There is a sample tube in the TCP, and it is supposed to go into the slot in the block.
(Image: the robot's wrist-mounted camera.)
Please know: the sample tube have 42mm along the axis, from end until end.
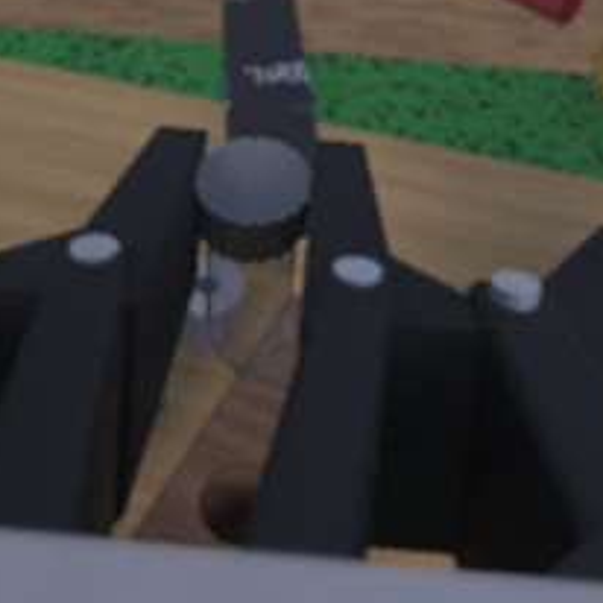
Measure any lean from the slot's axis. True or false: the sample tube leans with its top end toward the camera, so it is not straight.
True
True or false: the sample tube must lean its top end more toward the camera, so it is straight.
False
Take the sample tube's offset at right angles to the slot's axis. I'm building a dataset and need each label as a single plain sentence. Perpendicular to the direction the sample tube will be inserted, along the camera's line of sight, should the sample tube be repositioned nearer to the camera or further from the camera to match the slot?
It should be repositioned nearer to the camera.
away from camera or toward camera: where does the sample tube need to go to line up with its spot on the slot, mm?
toward camera, 3.3 mm
